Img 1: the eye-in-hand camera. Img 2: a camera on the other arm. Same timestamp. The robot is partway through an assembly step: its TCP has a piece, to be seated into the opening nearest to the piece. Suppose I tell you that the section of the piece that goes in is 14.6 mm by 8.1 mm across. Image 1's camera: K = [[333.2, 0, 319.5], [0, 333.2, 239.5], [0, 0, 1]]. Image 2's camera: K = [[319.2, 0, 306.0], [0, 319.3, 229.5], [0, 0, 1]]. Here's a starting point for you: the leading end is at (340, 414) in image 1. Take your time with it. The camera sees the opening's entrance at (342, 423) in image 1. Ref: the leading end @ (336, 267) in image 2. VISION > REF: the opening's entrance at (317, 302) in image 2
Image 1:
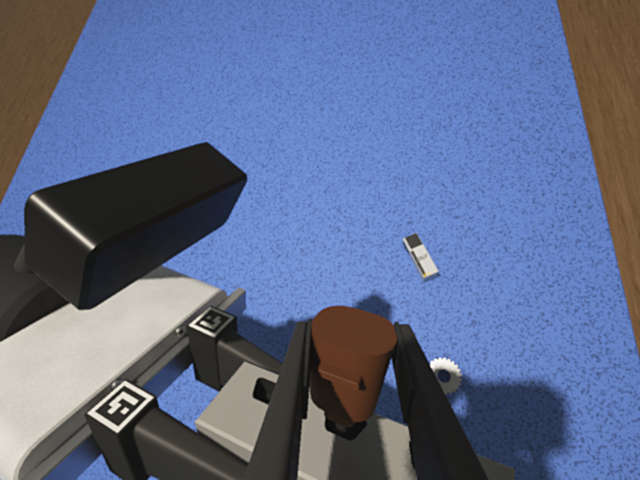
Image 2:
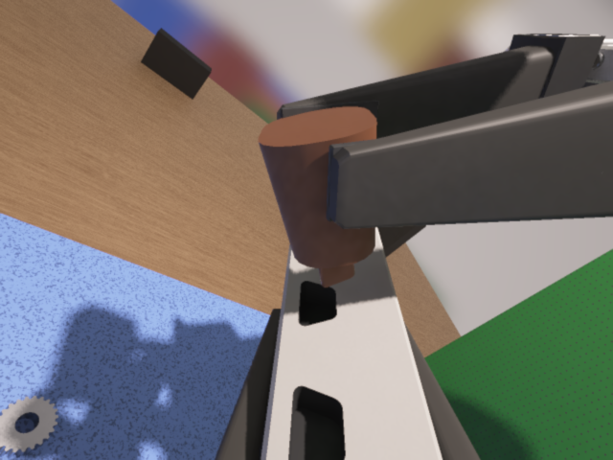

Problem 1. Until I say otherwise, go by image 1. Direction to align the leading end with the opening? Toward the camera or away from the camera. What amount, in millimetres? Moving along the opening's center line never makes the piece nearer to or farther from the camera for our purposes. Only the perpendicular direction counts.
Away, 4 mm
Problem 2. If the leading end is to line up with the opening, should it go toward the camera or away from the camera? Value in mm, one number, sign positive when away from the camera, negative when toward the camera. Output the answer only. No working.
4
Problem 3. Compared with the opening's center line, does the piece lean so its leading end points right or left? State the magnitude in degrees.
Left, 5 degrees
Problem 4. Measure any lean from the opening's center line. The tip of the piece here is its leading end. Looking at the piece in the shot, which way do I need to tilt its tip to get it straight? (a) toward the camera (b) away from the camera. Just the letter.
b
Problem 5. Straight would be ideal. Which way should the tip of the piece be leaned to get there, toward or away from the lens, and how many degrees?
Away from the lens, 9°
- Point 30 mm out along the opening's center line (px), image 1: (345, 366)
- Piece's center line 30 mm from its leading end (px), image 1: (352, 340)
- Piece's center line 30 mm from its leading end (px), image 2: (319, 147)
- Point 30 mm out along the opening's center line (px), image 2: (321, 201)
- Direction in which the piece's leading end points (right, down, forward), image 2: [0.16, 0.85, 0.51]
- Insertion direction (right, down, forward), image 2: [0.00, 0.84, 0.55]
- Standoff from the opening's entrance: 12 mm
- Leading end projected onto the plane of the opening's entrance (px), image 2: (334, 301)
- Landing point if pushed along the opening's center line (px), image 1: (339, 435)
